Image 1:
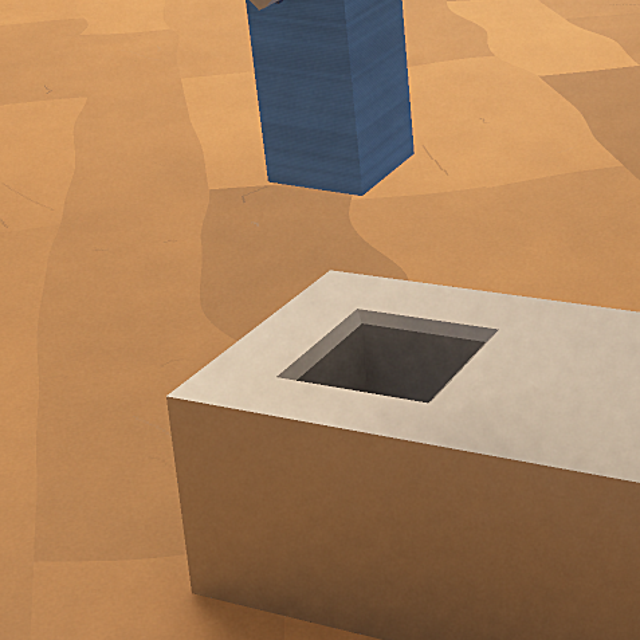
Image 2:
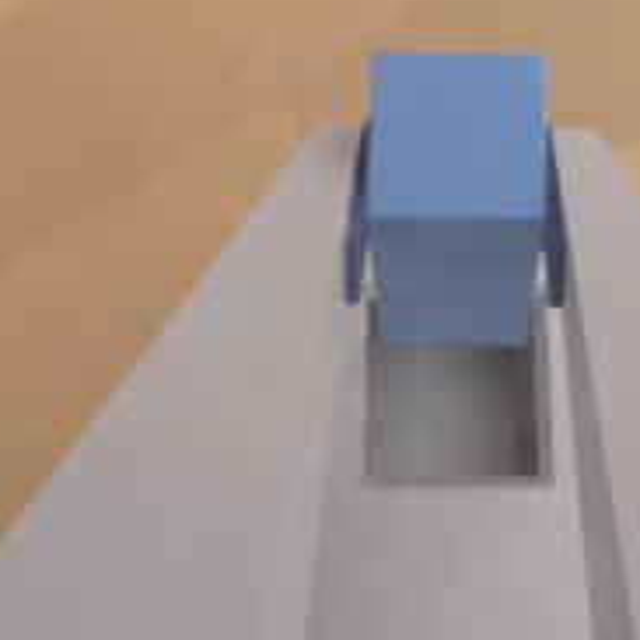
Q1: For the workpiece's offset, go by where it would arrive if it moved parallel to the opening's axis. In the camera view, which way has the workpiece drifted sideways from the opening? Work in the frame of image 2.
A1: To the left
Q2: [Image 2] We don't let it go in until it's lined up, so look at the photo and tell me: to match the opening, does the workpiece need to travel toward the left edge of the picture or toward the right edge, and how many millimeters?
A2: Toward the right edge, 2.2 mm
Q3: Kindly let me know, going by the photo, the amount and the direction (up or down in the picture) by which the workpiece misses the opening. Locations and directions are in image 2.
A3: Up, 5.0 mm
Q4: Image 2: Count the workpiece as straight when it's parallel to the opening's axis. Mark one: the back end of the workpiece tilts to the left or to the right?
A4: left
